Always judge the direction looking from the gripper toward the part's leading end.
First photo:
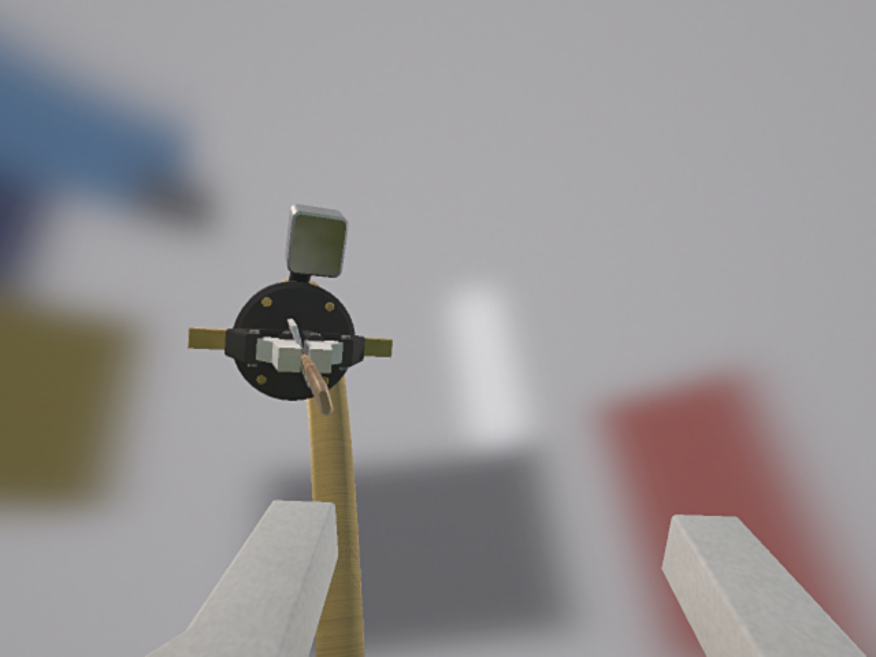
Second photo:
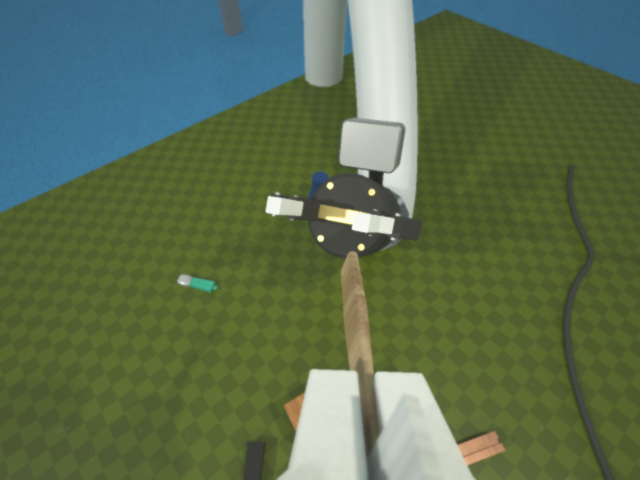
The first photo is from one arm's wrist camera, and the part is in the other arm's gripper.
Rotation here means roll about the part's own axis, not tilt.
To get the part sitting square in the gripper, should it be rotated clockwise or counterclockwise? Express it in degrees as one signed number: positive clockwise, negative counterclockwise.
-19
